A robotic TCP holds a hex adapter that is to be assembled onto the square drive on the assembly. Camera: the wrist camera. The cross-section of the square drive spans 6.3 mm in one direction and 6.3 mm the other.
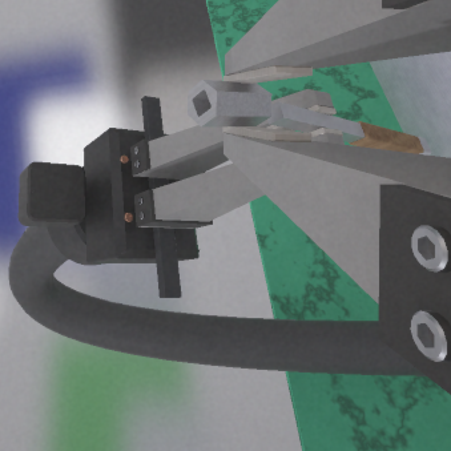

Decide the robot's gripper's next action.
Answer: Swing the hex adapter's rear end 9° up in the image, pivoting on its leading end. Turn it 3° clockwise, as seen from its rear end. Shift the hex adapter 1 mm down in the image and 1 mm towards the camera. Then guide it straight on.
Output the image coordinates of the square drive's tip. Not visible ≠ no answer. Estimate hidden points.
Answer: (273, 112)
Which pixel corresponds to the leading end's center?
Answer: (256, 105)
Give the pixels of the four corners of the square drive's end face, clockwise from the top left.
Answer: (264, 108), (278, 100), (283, 117), (268, 124)
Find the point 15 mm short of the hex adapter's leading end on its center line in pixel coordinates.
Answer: (223, 103)
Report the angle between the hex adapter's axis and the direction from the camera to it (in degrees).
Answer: 41
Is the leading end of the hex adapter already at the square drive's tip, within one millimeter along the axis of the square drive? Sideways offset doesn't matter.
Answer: no
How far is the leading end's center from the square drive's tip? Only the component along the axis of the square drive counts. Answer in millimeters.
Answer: 8 mm
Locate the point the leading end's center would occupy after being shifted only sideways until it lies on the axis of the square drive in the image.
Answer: (257, 108)
